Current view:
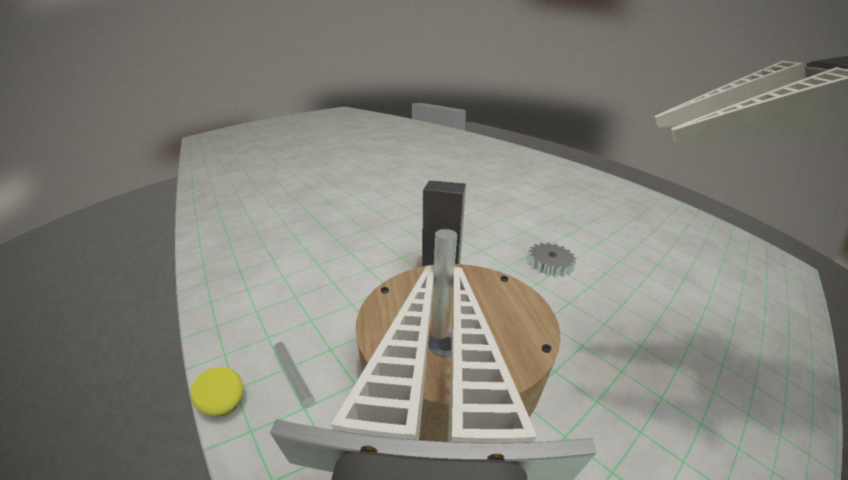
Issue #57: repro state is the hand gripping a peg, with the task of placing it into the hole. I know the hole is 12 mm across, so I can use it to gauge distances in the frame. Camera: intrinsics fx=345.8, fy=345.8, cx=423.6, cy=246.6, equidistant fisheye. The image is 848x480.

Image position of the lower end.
(439, 332)
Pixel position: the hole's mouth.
(446, 343)
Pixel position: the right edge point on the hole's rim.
(456, 344)
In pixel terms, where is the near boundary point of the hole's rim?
(446, 351)
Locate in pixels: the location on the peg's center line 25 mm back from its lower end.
(442, 297)
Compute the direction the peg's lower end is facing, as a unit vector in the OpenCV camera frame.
[-0.02, 0.87, 0.50]
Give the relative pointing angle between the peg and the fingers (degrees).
90
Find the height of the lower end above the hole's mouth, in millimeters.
11.3
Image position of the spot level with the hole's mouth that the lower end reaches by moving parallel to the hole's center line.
(438, 346)
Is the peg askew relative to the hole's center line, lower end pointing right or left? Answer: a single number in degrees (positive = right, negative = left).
-1
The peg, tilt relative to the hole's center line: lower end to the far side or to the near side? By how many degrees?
0°
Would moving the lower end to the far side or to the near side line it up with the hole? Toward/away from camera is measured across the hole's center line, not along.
far side
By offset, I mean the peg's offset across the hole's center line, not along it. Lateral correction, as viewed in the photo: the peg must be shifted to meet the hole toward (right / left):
Right
